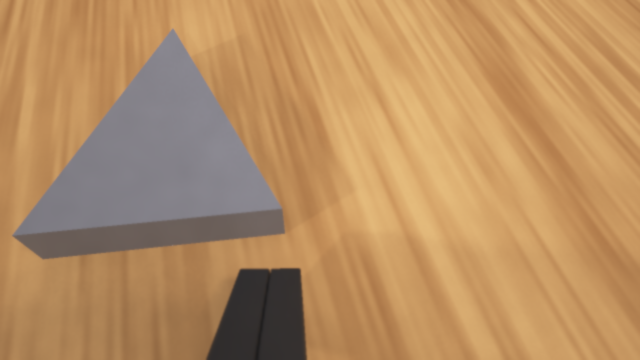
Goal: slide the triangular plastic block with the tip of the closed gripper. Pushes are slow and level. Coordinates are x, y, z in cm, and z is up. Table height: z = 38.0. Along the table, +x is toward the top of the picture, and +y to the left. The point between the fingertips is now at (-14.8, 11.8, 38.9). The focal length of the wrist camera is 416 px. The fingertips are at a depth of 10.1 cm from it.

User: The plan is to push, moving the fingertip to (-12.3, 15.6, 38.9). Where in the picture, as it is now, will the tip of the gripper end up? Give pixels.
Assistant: (141, 211)

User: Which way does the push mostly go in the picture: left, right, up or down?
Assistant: left

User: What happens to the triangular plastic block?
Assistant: It slides, and turns clockwise by about 10° (seen from above).

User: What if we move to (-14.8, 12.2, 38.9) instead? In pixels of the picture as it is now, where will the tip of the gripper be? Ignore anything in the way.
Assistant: (253, 302)
